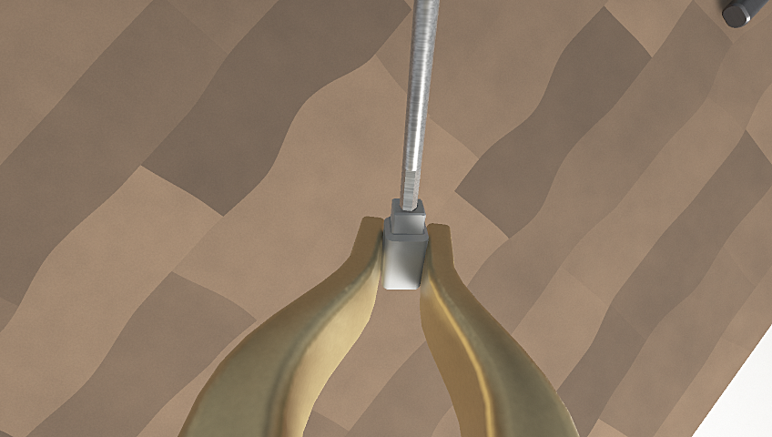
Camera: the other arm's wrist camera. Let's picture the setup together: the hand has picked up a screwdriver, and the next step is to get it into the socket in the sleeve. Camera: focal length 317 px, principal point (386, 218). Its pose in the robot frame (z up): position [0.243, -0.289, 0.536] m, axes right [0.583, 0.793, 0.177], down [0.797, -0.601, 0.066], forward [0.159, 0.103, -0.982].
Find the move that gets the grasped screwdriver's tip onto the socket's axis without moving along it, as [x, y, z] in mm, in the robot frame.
[-0.5, 1.3, -1.9]

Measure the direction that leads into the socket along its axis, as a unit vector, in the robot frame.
[0.70, -0.47, -0.53]

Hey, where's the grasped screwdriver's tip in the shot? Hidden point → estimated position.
(407, 207)

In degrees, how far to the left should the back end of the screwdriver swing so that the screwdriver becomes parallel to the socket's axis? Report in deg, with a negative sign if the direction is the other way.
-1

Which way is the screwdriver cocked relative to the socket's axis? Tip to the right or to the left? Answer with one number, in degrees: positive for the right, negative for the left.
1

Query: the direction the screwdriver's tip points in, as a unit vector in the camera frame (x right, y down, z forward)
[-0.03, 0.80, 0.60]

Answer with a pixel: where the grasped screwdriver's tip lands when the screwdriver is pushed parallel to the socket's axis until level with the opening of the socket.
(407, 211)

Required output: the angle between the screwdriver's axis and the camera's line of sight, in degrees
55

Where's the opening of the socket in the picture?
(408, 205)

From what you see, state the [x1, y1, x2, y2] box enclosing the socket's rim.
[399, 200, 418, 210]

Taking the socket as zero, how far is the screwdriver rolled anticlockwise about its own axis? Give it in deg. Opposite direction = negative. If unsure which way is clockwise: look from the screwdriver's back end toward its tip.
-13

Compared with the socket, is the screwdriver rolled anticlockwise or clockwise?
clockwise

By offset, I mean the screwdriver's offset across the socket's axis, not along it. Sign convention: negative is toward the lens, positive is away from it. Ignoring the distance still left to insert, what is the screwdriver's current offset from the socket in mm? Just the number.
-2.3

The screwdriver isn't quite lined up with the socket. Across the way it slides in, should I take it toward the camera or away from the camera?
away
